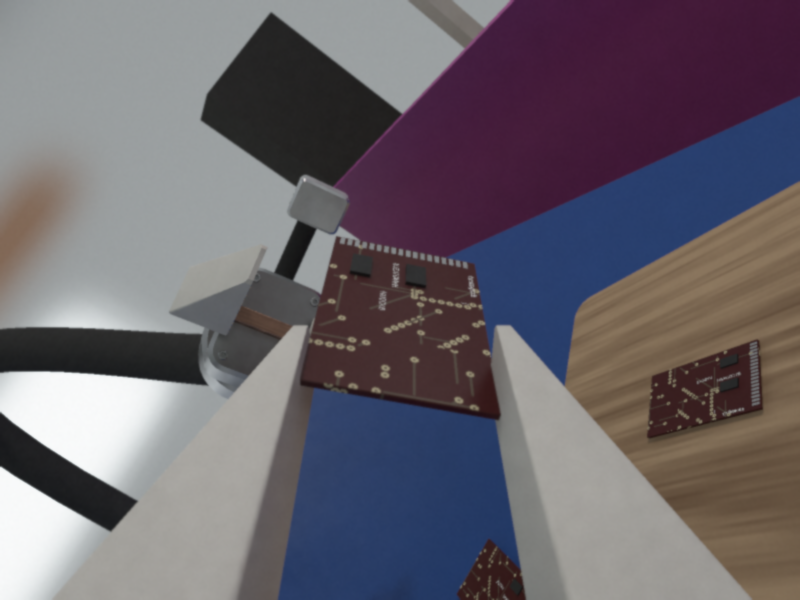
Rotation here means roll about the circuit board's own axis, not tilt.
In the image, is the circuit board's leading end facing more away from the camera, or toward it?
away

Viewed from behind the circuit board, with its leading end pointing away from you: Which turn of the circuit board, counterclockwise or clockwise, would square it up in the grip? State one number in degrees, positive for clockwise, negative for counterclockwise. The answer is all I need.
-12
